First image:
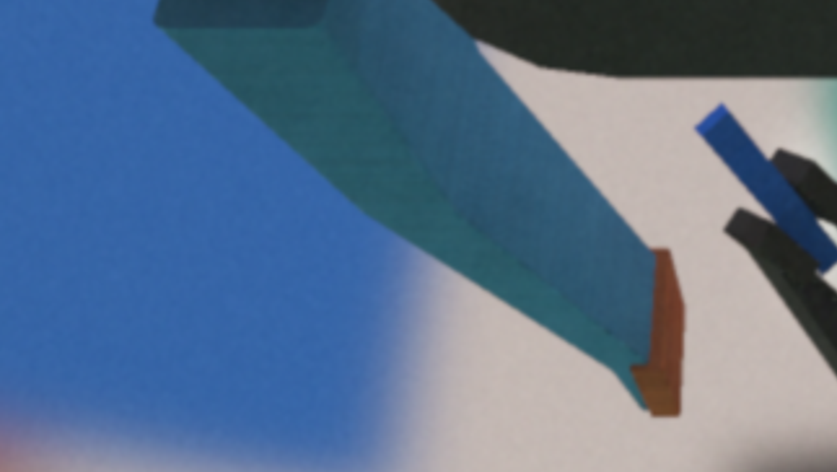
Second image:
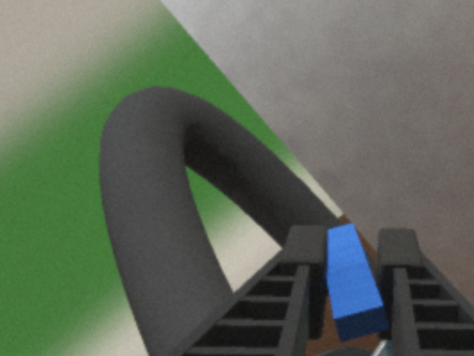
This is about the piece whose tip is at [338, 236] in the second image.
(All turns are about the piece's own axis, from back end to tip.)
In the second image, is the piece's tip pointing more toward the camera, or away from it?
Away
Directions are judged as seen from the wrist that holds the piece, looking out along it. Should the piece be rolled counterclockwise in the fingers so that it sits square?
No
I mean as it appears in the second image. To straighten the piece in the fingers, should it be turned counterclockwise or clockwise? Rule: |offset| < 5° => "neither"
Clockwise
